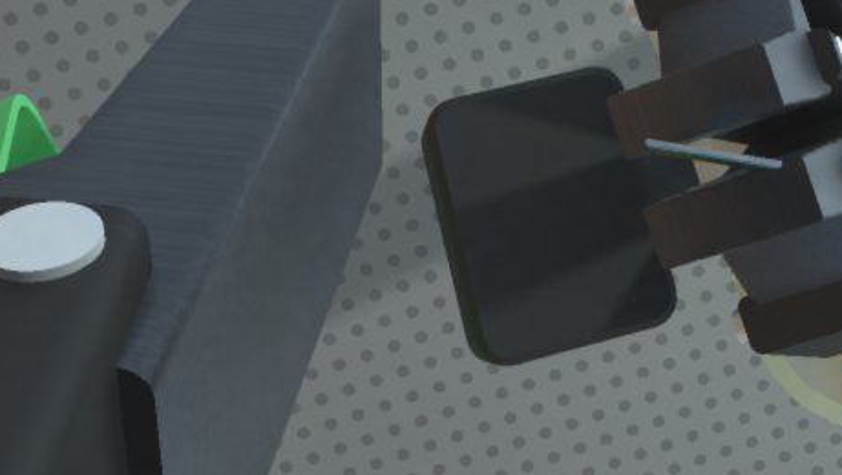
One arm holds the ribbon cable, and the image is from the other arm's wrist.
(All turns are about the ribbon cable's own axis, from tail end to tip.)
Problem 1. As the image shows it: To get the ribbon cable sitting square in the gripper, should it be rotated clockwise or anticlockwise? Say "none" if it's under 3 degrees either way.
Anticlockwise

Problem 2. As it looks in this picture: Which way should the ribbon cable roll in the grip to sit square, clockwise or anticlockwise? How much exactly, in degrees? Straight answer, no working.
28 degrees anticlockwise

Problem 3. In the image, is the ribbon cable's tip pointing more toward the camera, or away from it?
Toward
